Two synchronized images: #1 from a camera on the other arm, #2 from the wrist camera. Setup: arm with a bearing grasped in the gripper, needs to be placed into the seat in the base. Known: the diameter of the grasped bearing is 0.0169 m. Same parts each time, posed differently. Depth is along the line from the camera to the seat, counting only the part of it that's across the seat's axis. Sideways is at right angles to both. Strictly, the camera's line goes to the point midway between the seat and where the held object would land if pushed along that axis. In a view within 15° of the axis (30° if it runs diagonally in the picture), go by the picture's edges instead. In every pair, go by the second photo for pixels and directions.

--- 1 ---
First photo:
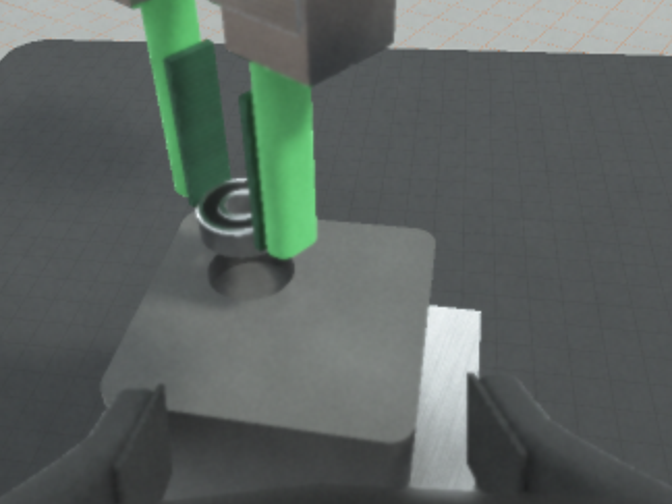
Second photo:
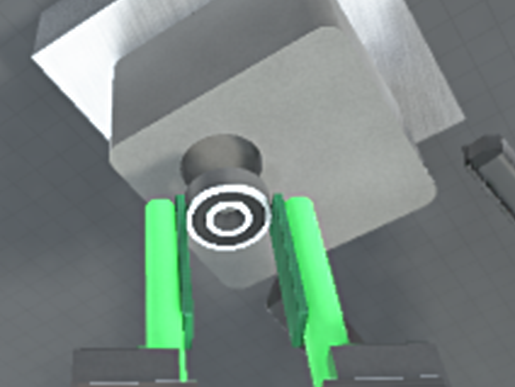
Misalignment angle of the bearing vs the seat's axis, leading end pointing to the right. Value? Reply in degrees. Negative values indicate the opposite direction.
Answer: 0

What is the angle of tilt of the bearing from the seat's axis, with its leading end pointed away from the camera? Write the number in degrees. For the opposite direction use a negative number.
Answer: 0

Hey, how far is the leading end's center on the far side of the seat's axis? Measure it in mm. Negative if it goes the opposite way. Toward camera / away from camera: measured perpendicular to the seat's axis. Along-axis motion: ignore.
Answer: 0.0

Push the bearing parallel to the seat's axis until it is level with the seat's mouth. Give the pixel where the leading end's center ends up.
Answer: [221, 167]

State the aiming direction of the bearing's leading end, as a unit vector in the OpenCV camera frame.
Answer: [-0.02, -0.65, 0.76]

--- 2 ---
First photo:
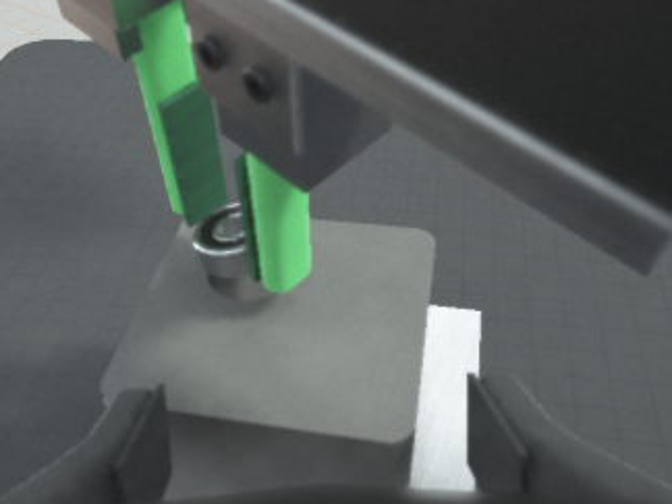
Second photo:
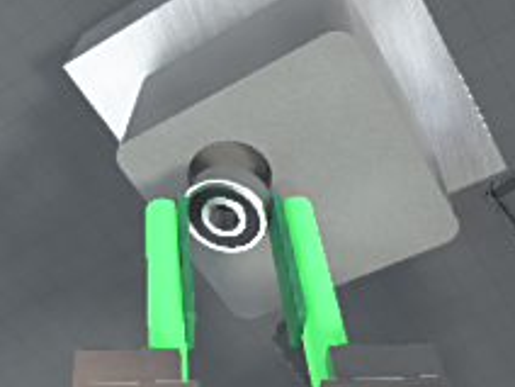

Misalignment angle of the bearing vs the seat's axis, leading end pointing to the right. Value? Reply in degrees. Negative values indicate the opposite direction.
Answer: 11

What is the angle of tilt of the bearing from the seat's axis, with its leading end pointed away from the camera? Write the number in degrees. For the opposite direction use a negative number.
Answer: -3

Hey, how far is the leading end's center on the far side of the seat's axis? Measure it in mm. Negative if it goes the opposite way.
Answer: 1.6

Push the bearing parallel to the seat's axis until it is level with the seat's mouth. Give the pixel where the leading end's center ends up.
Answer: [232, 184]

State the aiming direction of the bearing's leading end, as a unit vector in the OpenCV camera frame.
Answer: [0.33, -0.55, 0.76]

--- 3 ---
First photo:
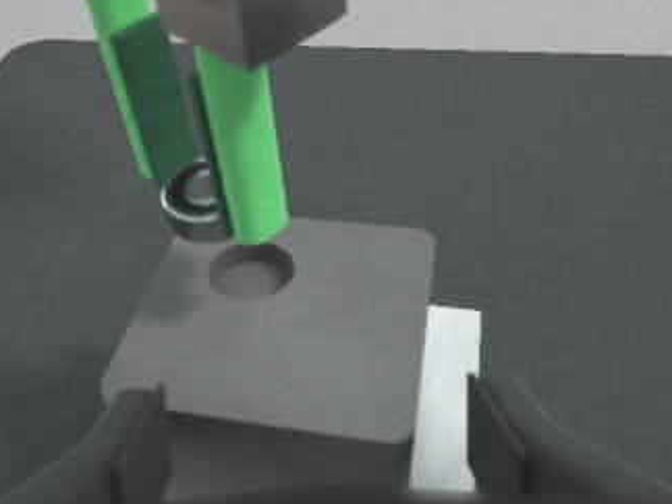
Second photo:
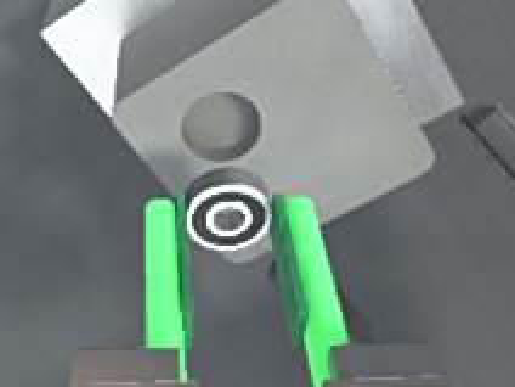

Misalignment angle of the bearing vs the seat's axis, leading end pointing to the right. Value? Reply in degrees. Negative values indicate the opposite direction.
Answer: 0

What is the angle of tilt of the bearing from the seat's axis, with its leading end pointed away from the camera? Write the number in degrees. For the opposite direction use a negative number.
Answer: -5

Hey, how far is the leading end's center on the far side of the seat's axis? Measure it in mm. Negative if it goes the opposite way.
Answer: 5.9

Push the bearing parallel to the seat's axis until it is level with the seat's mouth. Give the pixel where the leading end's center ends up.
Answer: [219, 151]

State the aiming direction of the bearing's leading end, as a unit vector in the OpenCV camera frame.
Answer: [-0.02, -0.65, 0.76]

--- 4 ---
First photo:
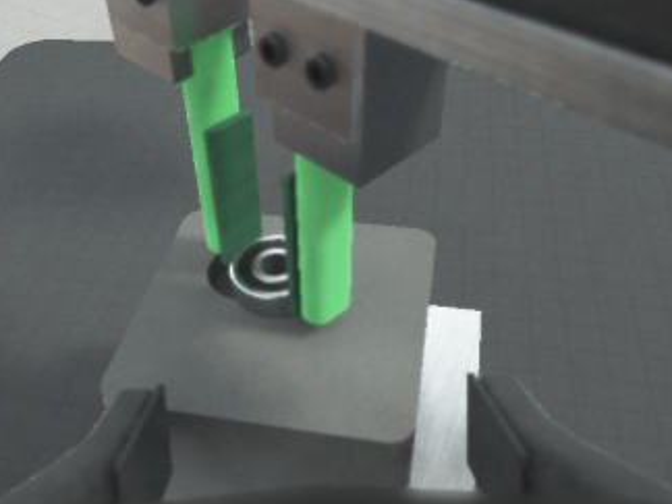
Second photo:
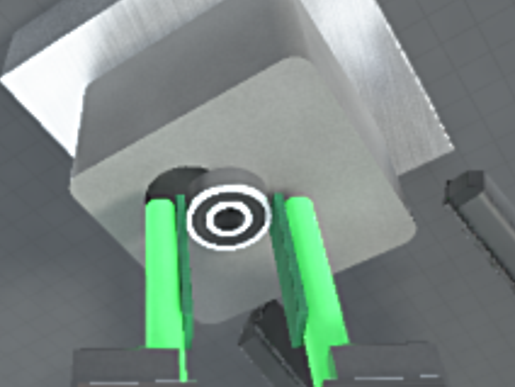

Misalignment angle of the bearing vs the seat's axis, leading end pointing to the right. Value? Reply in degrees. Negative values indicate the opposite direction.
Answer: -2

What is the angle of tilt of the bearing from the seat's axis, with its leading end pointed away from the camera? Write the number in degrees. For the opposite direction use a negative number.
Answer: -1

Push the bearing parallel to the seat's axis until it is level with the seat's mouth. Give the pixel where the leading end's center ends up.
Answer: [226, 199]

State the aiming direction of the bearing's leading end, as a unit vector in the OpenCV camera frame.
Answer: [-0.02, -0.65, 0.76]

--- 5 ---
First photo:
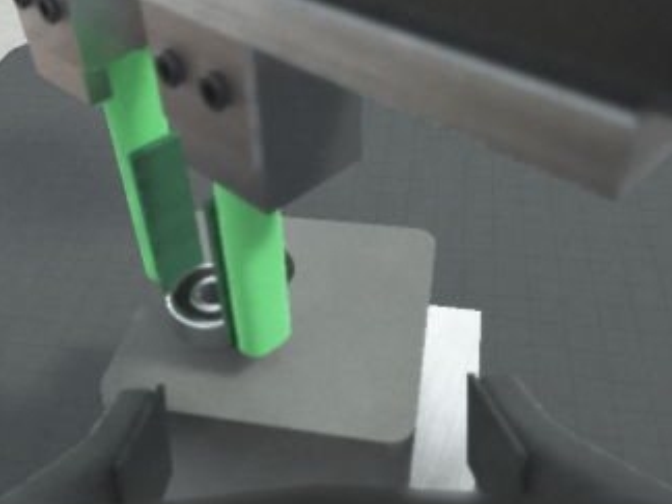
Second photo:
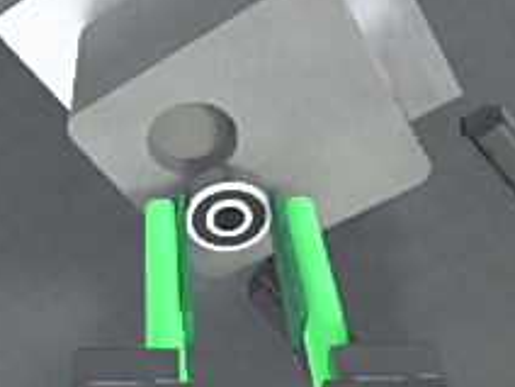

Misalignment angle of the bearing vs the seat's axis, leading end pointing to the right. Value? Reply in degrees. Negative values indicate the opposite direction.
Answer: 0

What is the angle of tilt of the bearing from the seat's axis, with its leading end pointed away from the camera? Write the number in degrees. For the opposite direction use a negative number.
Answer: 3

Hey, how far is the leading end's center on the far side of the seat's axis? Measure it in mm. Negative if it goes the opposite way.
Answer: 14.3

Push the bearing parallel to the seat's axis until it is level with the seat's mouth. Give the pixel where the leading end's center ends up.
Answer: [225, 194]

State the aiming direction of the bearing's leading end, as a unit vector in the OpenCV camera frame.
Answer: [-0.02, -0.61, 0.79]

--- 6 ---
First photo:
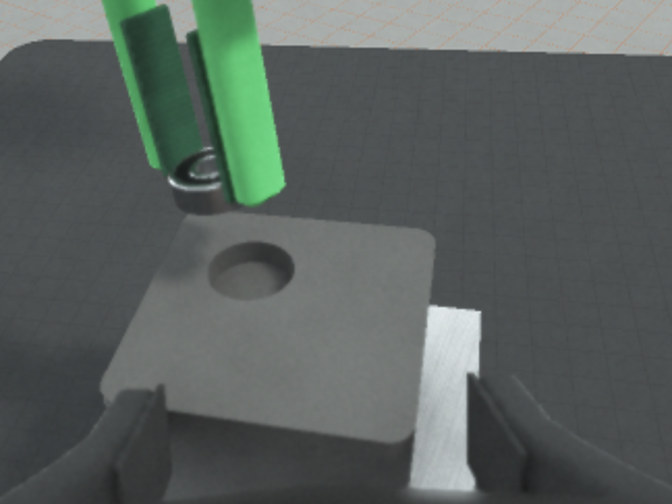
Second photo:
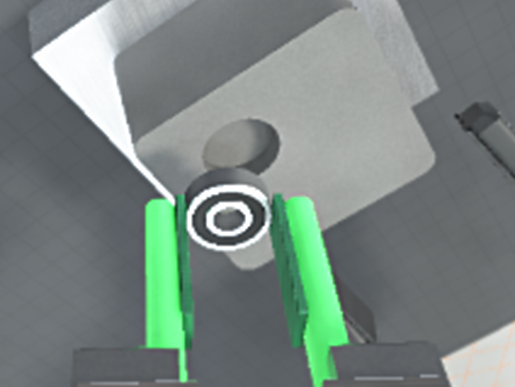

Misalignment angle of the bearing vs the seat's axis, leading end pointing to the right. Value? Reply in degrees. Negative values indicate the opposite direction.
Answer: 8

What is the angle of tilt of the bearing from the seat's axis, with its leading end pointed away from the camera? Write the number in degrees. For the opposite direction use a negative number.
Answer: 4

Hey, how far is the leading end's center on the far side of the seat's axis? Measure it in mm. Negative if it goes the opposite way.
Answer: -2.9

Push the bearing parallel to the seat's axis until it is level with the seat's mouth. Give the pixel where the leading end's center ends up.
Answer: [208, 153]

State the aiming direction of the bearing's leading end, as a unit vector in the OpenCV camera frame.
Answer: [-0.02, -0.65, 0.76]
